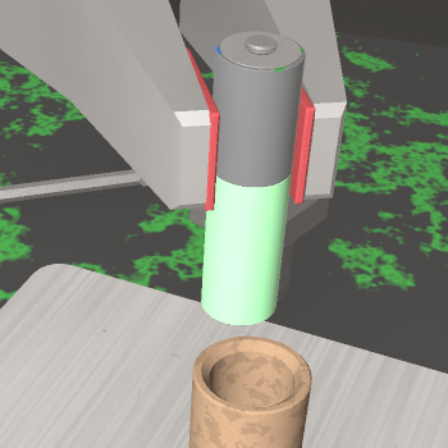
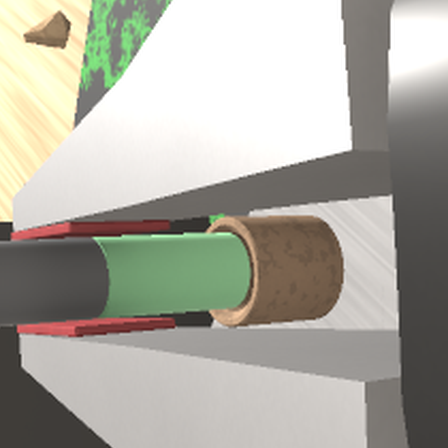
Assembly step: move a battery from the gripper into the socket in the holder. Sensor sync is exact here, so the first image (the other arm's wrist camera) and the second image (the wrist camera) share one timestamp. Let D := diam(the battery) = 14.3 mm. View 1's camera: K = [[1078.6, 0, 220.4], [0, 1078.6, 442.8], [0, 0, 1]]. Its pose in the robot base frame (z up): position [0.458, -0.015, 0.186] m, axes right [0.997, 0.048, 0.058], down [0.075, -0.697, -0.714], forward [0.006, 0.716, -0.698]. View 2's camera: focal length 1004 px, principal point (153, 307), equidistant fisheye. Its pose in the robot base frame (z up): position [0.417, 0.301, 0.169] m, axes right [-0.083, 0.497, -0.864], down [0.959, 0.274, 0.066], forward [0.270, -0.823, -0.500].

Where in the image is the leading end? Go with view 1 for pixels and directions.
(238, 303)

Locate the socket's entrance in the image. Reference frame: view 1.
(252, 372)

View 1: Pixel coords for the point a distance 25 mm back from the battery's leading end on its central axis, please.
(248, 188)

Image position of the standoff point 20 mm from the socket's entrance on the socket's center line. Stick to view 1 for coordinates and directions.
(261, 285)

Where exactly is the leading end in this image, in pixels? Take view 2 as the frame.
(229, 270)

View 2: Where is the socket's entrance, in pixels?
(226, 272)

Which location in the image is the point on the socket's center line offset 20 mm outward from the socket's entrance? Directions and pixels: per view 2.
(140, 277)

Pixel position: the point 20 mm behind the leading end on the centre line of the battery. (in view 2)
(137, 275)

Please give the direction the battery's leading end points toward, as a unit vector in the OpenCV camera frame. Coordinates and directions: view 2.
[0.86, -0.07, 0.50]

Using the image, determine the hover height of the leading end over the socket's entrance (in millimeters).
7.3

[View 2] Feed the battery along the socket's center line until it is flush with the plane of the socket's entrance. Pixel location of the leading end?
(260, 268)

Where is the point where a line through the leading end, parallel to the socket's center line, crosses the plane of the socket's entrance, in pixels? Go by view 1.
(236, 333)

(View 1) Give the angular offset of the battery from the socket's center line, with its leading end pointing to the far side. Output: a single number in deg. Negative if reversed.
0

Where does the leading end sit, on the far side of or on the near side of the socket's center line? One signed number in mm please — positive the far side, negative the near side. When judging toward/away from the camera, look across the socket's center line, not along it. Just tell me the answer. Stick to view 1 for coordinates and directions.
11.2

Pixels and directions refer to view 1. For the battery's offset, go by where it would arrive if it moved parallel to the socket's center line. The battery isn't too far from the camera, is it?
Yes, it is.

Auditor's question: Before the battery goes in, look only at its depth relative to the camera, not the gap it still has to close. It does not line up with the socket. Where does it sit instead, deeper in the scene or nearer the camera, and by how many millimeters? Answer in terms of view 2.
Nearer the camera, 11.8 mm

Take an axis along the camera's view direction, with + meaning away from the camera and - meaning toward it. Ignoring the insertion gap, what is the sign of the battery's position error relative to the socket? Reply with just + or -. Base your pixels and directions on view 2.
-
